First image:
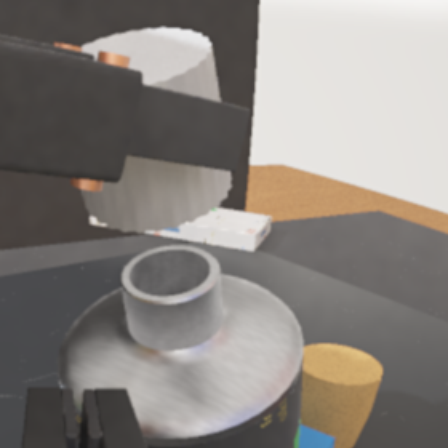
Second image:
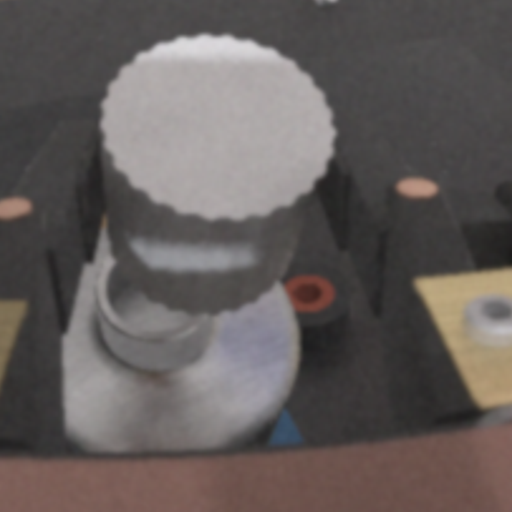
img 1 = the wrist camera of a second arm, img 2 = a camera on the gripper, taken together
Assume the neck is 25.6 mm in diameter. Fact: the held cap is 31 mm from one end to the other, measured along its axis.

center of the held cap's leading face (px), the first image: (157, 188)
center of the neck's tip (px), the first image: (169, 271)
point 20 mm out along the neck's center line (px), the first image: (159, 202)
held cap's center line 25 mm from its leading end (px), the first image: (136, 85)
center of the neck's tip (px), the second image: (155, 286)
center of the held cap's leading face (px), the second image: (200, 230)
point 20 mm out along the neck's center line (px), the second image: (153, 235)
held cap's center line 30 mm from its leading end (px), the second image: (218, 123)
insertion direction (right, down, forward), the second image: [-0.08, 0.67, 0.73]
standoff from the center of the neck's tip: 28.8 mm
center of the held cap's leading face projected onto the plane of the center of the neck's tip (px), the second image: (196, 306)
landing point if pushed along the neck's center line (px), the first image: (172, 294)

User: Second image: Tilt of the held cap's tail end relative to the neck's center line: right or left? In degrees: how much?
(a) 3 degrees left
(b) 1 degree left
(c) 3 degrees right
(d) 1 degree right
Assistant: c

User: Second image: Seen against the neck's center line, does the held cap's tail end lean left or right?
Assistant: right

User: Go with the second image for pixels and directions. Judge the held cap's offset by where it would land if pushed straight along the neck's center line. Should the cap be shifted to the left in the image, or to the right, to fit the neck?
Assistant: It should be shifted to the left.

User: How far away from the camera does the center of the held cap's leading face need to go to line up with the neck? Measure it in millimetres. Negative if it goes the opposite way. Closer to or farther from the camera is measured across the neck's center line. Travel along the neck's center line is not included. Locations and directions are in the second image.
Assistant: 4.5

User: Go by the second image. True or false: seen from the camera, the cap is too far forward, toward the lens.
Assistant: True

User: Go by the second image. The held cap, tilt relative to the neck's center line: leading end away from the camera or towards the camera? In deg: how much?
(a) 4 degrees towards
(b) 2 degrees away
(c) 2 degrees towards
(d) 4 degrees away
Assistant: d

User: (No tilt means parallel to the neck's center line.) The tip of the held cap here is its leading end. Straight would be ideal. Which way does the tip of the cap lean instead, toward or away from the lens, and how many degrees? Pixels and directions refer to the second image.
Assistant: Away from the lens, 4°
